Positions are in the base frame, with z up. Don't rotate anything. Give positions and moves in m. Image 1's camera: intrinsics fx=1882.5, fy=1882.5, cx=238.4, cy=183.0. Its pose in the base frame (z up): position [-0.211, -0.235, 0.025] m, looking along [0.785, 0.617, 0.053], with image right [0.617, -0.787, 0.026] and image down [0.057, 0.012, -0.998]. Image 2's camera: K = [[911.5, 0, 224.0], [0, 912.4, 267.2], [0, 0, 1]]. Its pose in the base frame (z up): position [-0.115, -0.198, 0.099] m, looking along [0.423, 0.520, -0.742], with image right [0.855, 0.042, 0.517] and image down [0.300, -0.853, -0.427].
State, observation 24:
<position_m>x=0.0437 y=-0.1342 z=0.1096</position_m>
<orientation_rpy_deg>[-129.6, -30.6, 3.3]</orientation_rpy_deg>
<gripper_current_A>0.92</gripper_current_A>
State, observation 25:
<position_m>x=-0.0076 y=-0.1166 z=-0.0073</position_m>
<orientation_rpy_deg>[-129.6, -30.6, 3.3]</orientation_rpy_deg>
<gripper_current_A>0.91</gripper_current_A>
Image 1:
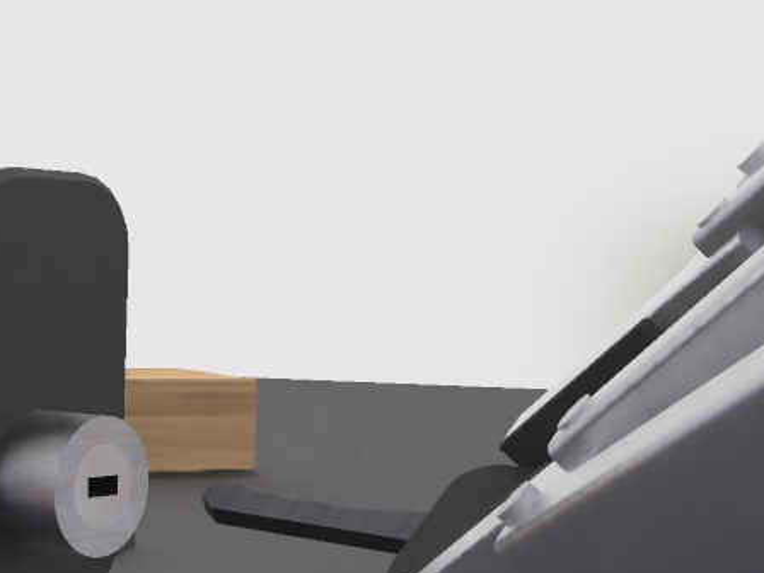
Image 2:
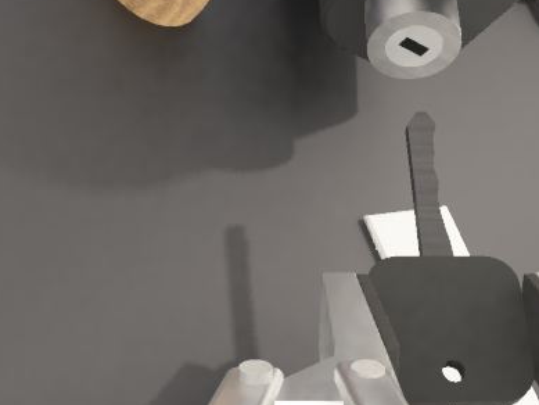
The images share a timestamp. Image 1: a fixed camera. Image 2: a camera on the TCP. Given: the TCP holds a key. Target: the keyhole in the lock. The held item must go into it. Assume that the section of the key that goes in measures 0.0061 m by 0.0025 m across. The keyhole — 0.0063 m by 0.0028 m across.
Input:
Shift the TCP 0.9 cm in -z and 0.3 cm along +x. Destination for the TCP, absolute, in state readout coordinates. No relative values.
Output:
x=-0.0046 y=-0.1166 z=-0.0163
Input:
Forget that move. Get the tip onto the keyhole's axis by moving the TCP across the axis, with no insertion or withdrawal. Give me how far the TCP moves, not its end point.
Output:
x=0.0000 y=0.0000 z=0.0001
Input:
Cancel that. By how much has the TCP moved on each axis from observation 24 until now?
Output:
x=-0.0513 y=0.0176 z=-0.1169
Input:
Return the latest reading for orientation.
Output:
[-129.6, -30.6, 3.3]
